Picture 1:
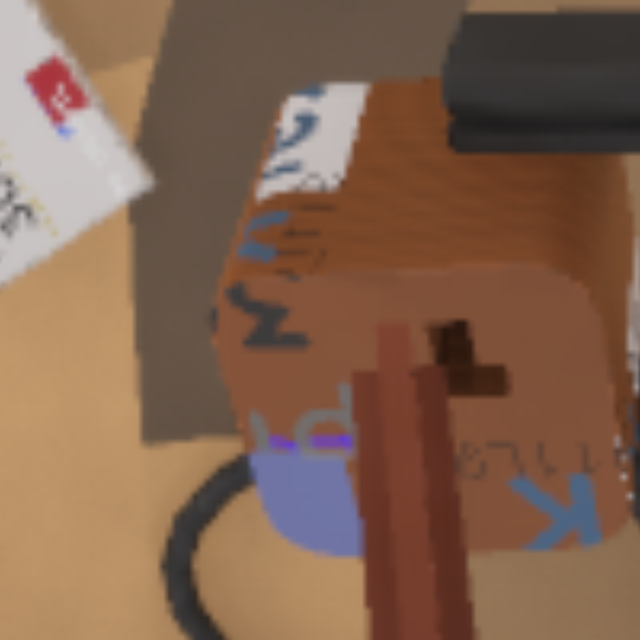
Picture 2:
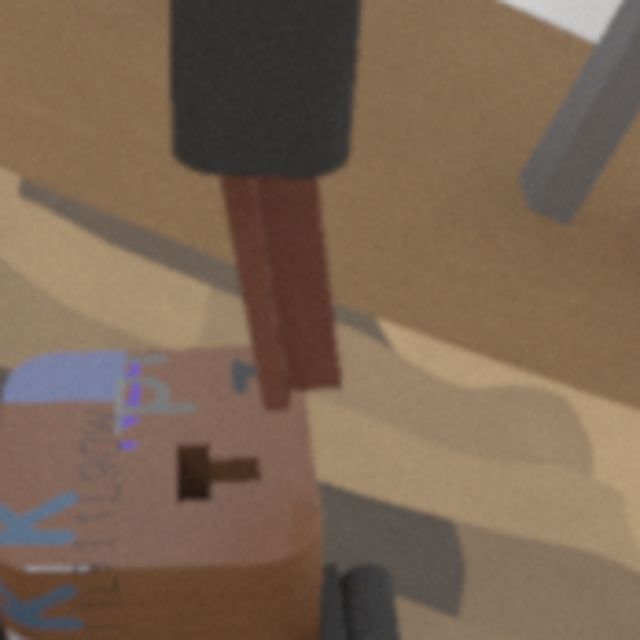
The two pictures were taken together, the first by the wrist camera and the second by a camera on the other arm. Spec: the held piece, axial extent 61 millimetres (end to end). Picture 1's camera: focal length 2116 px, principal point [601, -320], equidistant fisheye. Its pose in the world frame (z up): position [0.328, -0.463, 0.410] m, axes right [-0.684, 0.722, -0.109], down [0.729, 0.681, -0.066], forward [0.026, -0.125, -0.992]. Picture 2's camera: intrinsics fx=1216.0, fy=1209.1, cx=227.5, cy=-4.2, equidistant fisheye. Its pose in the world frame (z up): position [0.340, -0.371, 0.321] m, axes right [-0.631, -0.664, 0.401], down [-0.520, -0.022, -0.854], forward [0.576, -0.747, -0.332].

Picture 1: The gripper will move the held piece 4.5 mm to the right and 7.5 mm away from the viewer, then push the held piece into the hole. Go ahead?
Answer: No. Tilt the held piece's back end 11° to the left and 2° toward the viewer, pivoting on its tip. Twist it 6° anticlockwise, as seen from its back end. Then make that move, and slide it straight in.
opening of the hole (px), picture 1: [454, 360]
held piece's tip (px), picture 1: [396, 356]
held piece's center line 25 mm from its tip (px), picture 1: [419, 614]
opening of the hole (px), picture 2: [218, 470]
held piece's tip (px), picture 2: [303, 380]
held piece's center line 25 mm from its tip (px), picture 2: [274, 188]
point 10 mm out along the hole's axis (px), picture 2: [213, 395]
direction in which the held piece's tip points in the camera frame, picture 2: [0.14, 0.83, 0.54]
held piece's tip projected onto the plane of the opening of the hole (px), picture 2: [303, 451]
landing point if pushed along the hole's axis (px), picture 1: [412, 280]
